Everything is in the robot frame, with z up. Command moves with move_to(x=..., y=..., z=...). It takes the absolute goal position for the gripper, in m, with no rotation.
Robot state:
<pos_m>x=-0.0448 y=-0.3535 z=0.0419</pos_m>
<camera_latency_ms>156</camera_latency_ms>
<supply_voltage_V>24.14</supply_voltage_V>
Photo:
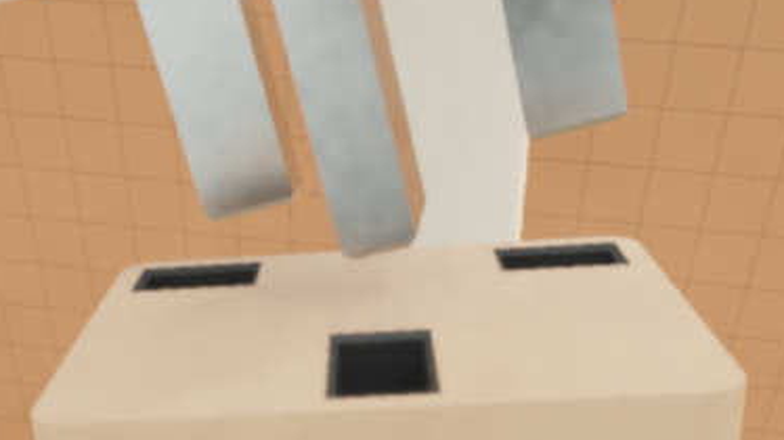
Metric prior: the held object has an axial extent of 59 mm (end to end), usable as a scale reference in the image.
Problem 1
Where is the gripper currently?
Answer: x=-0.0448 y=-0.3535 z=0.0419

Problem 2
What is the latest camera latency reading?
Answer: 156 ms

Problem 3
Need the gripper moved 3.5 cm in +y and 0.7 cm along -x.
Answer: move_to(x=-0.0518, y=-0.3185, z=0.0419)
